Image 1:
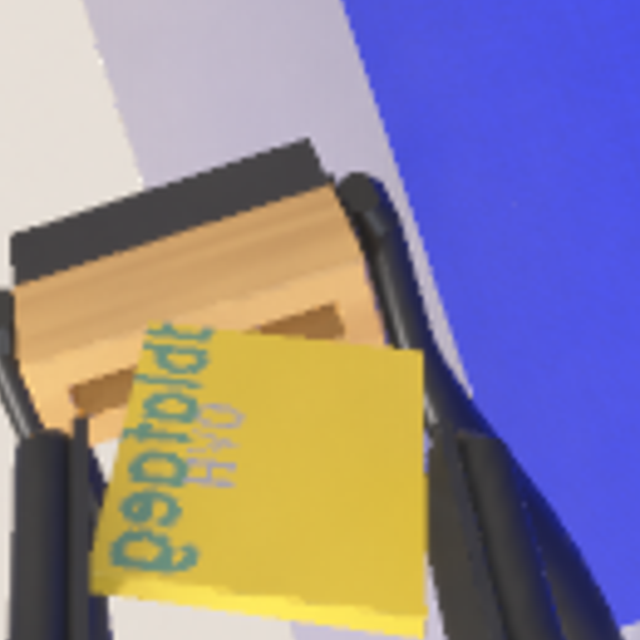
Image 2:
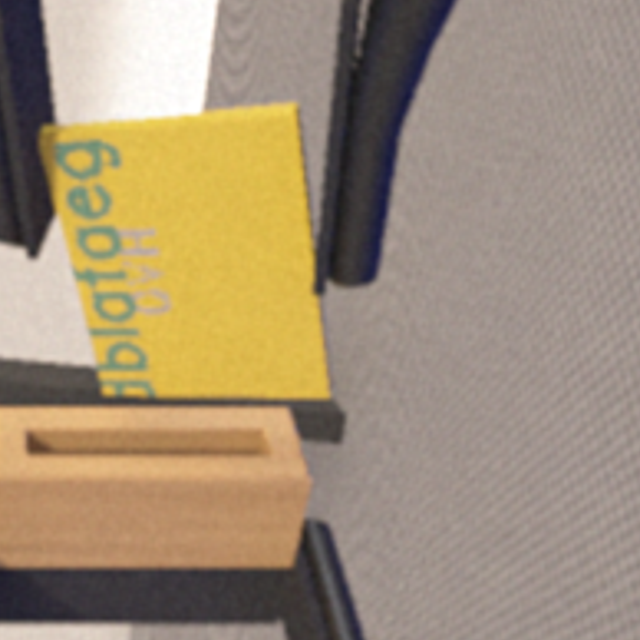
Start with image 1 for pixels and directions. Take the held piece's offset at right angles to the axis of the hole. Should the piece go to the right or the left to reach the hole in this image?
The left
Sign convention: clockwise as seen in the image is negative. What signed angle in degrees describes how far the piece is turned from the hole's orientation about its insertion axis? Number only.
-19
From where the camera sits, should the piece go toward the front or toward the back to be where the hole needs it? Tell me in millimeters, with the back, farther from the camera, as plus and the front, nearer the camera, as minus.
+3 mm
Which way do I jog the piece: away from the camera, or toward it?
away
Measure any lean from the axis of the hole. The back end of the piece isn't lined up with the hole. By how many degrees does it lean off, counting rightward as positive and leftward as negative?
-15°
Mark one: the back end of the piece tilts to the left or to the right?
left
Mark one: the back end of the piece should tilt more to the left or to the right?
right
